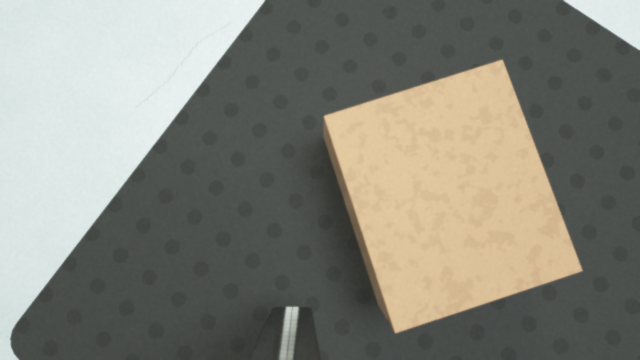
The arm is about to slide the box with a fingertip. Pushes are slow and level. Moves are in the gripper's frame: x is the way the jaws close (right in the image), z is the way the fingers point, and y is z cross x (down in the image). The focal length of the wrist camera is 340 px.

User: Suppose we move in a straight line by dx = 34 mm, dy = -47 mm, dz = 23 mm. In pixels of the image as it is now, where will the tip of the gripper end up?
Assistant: (387, 162)

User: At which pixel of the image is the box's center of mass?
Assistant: (434, 193)

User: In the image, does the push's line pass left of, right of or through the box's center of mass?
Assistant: Left of it

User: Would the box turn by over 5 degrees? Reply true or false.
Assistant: true
